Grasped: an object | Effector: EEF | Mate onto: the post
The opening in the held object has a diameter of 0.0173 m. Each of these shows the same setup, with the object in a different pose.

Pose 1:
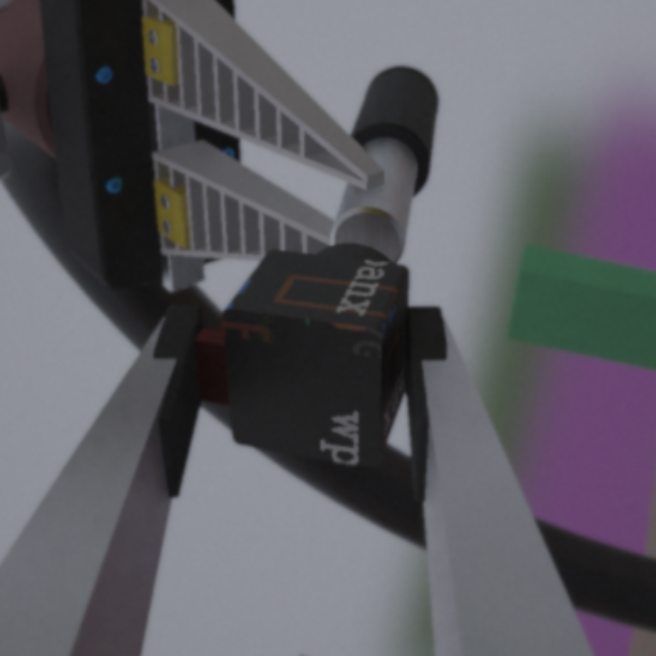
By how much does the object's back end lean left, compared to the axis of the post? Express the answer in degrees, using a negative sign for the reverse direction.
7
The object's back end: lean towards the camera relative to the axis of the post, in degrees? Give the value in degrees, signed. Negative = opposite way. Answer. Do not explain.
-2
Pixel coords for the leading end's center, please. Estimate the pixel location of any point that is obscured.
(355, 291)

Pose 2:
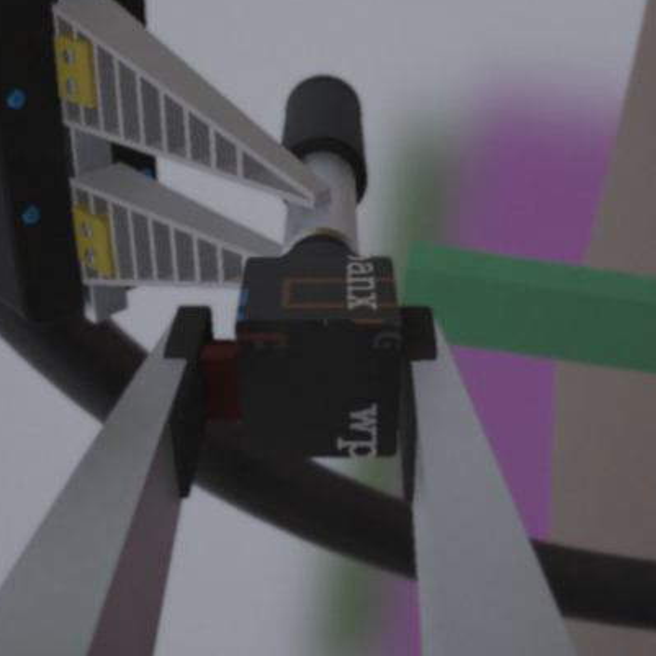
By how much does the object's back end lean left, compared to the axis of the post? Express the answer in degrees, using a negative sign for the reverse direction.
0
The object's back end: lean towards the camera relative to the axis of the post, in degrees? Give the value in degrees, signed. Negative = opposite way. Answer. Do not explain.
0
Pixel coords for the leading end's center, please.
(320, 290)

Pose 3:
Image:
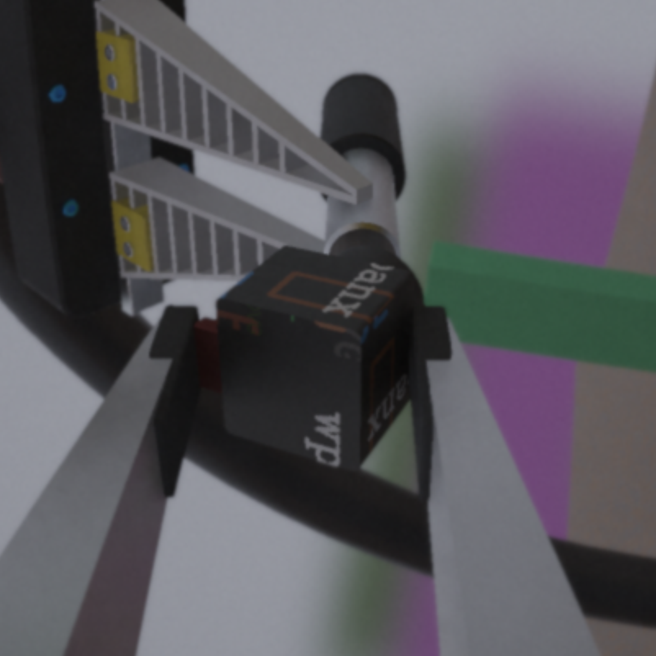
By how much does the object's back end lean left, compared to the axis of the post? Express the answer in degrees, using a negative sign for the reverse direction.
25
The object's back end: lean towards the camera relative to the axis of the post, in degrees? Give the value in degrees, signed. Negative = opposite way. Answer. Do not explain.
1
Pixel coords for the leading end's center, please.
(374, 295)

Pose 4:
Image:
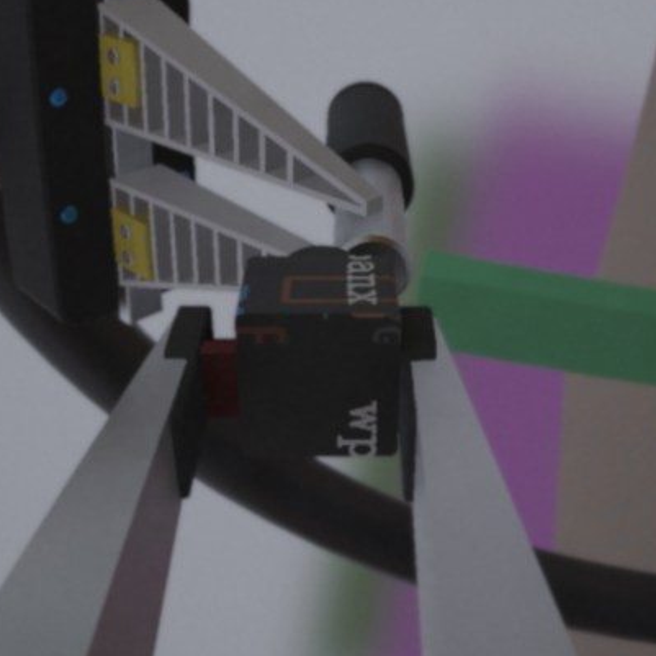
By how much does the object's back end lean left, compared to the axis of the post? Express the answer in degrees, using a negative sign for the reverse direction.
-1
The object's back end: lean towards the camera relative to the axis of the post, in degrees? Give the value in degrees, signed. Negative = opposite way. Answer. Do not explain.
2
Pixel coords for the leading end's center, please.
(321, 293)

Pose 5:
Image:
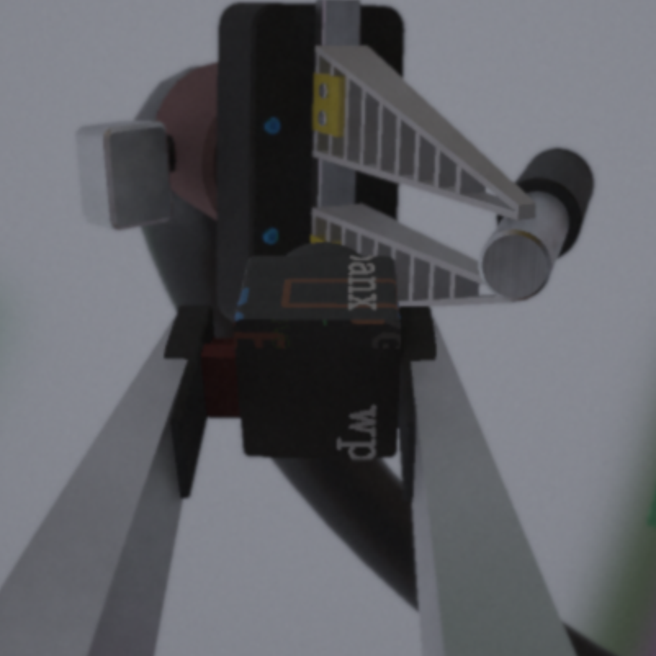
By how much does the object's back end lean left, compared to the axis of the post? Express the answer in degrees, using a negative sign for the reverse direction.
-17
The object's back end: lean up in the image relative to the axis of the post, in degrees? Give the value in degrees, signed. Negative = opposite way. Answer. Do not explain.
-12
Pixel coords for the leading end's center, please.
(324, 290)

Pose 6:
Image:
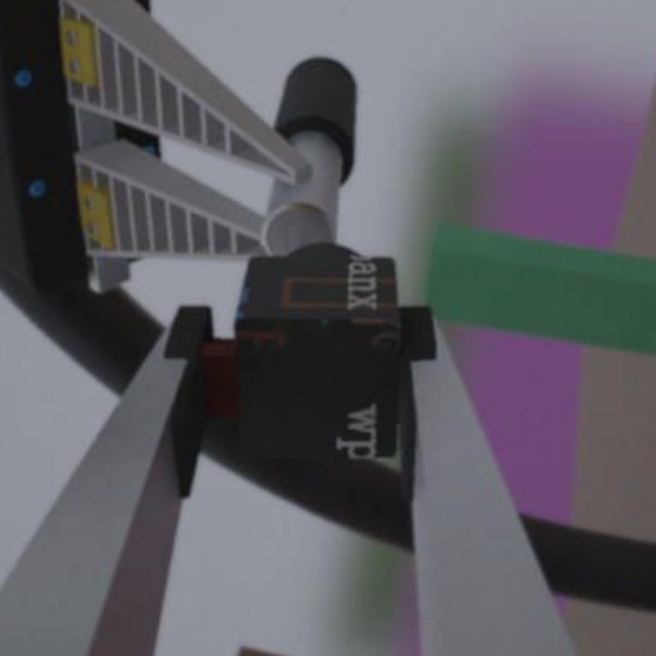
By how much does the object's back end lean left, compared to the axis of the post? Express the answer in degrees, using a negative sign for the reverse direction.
0
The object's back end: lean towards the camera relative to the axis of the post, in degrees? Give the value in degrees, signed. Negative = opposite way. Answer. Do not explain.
2
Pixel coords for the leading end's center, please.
(324, 290)

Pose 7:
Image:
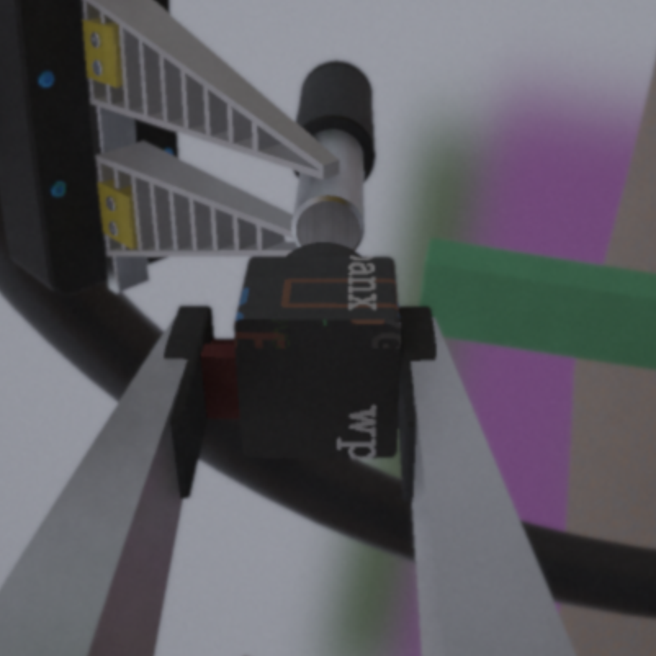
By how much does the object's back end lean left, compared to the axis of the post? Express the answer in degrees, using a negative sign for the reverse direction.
0
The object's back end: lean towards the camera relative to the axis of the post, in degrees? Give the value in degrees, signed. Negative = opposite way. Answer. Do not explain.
0
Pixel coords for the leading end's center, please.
(324, 290)

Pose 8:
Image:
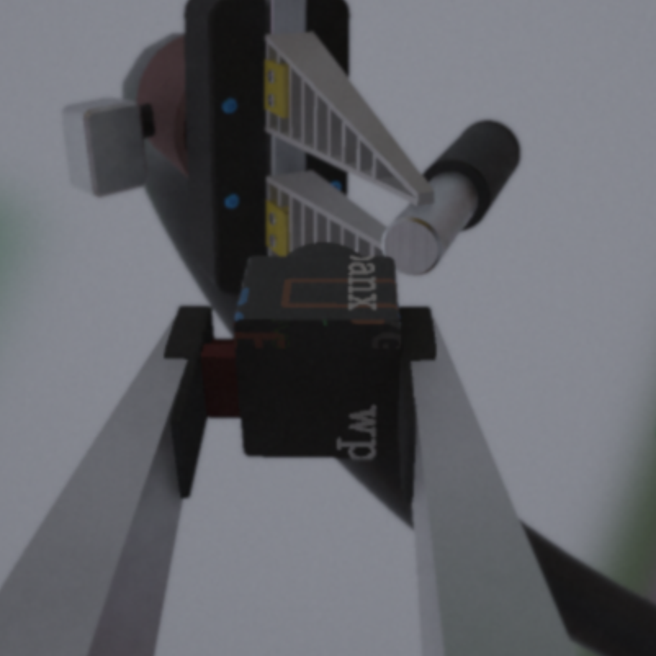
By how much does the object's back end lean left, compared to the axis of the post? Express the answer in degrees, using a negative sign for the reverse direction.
-19
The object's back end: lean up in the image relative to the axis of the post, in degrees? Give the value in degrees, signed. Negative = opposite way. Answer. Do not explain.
-5
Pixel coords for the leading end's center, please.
(324, 290)
